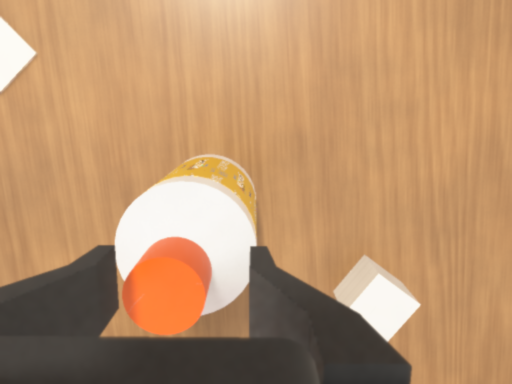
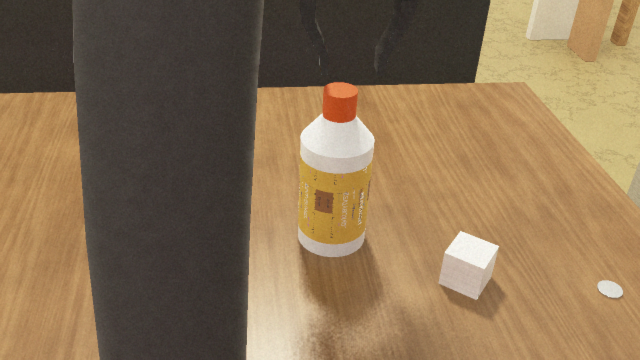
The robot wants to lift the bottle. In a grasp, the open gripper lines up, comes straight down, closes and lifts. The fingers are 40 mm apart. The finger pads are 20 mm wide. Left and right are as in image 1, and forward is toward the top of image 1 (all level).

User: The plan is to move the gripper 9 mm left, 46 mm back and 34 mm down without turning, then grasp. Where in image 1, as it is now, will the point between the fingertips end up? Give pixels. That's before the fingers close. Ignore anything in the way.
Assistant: (180, 350)

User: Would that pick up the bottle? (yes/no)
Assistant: no
